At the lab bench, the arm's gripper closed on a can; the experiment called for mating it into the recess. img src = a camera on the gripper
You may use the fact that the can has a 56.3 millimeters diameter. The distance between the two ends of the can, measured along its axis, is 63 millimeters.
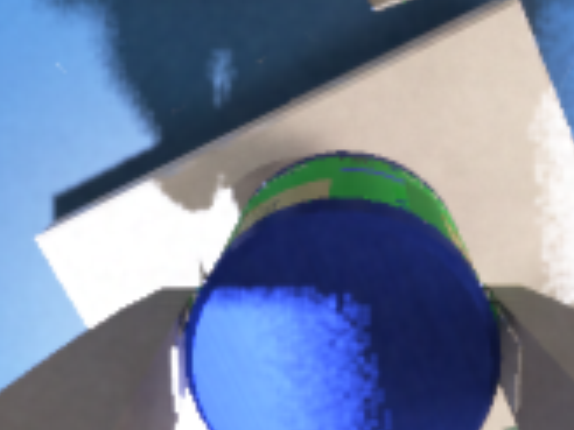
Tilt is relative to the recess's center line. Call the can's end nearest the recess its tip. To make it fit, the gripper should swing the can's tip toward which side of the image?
Left
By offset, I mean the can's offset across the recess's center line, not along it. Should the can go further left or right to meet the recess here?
left
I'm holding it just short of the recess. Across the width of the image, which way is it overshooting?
To the right.
